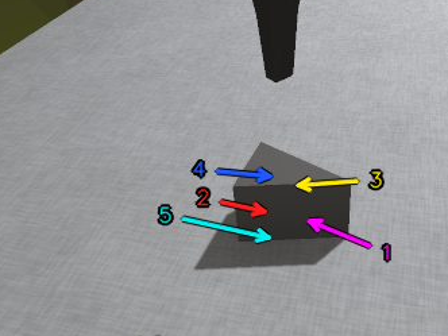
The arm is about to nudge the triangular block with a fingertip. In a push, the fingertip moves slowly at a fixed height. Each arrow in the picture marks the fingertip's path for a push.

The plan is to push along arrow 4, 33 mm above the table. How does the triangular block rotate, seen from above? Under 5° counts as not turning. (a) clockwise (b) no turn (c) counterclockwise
a
